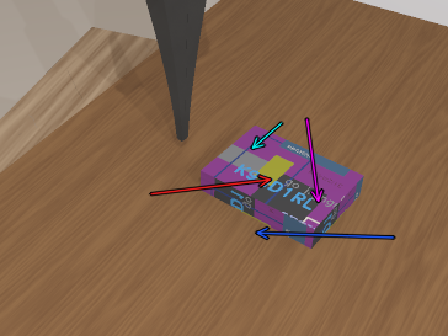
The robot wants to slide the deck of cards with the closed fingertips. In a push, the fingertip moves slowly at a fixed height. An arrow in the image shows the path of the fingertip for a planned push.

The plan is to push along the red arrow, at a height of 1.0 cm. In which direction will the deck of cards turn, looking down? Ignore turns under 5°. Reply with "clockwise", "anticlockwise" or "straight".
clockwise
